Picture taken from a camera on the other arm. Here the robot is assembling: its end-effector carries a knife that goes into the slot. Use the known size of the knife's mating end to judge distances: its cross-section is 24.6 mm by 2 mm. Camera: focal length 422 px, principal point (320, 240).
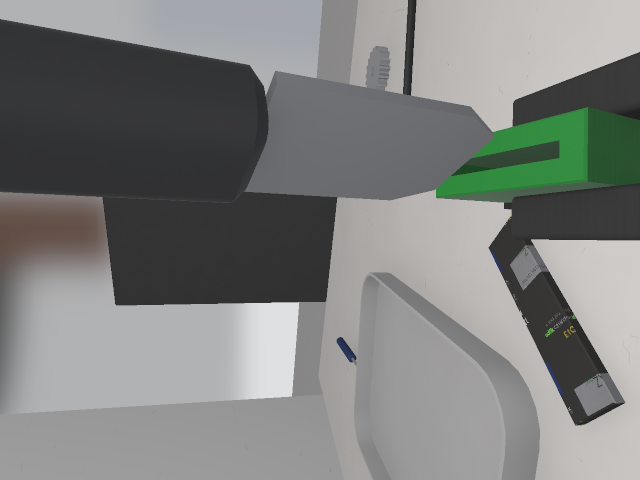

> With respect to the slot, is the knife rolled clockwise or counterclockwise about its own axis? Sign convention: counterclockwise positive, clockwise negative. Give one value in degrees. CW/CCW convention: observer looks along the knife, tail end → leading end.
26

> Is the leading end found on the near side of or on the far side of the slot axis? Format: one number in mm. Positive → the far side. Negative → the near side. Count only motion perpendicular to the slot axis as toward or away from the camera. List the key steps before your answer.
Leading end at (461, 163), slot at (496, 160)
Gap along the axis ≈ 11.9 mm
Pushed straight in, it lands at (505, 169)
Its miss has a component of 10.7 px to the near side
Scale that way ≈ 4.2 px/mm
Offset = 10.7 / 4.2 = 2.5 mm
Answer: -2.5

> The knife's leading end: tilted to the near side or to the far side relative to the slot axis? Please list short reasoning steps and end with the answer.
Leading end at (461, 163)
50 mm back along its center line: (167, 131)
If it were straight, that would be at (170, 128)
The difference has a component of 3.7 px to the far side
At about 1.13 px/mm, that's 3.7 / 1.13 = 3.3 mm
Its tail end leans asin(3.3 / 50) = 4° that way, so its leading end points to the near side
Answer: near side

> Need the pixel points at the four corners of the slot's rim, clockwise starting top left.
(449, 162), (559, 140), (559, 158), (449, 176)

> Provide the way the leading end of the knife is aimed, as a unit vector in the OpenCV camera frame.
[0.91, 0.01, 0.40]

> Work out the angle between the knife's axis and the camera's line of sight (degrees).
49°
